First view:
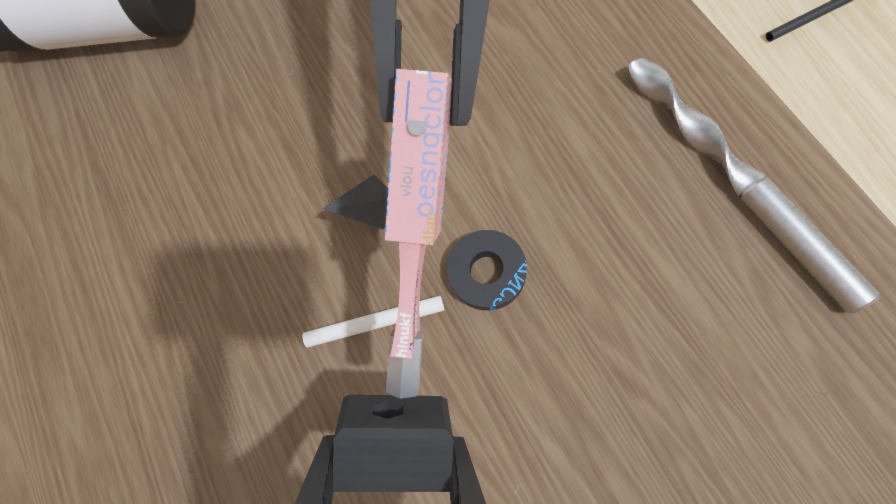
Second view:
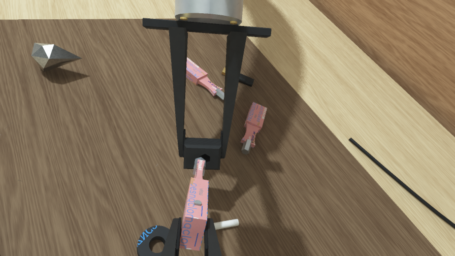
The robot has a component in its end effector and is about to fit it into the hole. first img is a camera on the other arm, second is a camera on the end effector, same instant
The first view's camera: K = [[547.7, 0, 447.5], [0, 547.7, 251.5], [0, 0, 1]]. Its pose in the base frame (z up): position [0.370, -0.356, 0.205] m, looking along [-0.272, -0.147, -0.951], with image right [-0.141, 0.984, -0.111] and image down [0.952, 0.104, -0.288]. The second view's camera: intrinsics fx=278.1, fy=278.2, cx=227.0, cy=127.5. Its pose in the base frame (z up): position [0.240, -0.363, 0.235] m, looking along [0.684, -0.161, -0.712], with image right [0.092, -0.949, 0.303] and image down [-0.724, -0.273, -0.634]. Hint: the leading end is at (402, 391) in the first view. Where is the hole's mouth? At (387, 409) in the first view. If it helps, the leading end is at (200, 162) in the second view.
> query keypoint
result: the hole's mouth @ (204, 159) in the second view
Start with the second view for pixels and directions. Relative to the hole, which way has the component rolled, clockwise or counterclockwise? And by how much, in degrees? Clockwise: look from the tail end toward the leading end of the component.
clockwise, 9°
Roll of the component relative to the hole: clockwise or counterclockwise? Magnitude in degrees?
clockwise, 9°
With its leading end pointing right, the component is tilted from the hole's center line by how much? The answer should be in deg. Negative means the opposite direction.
2
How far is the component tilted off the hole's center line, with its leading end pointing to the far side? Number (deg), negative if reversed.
0
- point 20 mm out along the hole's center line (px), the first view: (390, 338)
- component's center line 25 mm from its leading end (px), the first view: (409, 300)
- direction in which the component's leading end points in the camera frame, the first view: [-0.09, 0.98, 0.20]
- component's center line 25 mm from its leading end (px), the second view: (198, 178)
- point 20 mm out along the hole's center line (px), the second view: (204, 171)
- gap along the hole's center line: 0.55 cm
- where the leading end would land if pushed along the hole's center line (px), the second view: (200, 158)
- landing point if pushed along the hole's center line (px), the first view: (401, 410)
